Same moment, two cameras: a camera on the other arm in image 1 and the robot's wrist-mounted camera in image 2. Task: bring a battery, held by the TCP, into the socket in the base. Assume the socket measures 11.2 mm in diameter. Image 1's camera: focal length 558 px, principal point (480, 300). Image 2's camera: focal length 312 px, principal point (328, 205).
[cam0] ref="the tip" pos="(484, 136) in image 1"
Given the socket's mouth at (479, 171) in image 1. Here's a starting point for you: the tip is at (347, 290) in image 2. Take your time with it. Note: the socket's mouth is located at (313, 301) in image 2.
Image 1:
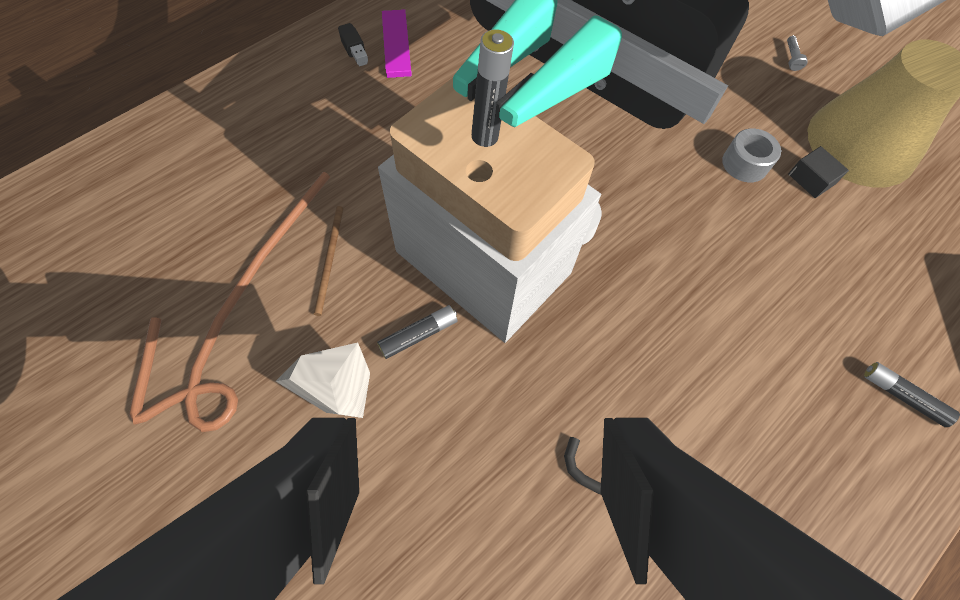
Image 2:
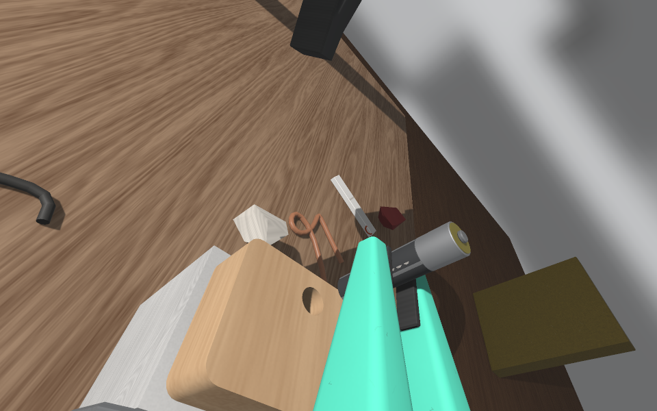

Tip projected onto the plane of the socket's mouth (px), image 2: (312, 307)
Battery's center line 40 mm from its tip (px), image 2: (447, 243)

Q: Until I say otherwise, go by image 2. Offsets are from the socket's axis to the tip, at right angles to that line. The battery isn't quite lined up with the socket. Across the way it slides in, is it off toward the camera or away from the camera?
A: toward

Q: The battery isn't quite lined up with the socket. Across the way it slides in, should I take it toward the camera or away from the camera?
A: away
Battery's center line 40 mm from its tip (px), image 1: (496, 50)
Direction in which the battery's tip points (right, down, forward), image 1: [-0.08, 0.42, 0.91]
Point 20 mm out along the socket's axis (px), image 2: (351, 282)
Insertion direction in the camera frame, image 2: [-0.71, 0.48, 0.52]

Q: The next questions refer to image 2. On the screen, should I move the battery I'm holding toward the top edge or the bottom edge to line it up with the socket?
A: top

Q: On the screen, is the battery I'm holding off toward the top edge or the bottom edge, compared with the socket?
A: bottom
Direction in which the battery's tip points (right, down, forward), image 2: [-0.67, 0.49, 0.56]
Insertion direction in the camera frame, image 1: [-0.03, 0.42, 0.91]
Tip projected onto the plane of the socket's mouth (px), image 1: (483, 167)

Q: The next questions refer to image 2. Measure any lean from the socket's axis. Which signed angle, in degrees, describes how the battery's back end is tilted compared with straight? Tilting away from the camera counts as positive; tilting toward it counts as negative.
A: -3°

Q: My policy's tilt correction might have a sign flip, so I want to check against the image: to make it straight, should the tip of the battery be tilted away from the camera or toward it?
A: The tip should be tilted toward the camera.
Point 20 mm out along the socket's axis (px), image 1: (480, 137)
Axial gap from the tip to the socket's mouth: 18.3 mm

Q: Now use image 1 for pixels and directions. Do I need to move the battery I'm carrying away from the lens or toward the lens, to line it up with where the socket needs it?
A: I need to move it toward the lens.

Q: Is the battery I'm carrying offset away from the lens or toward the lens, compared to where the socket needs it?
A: It's offset away from the lens.
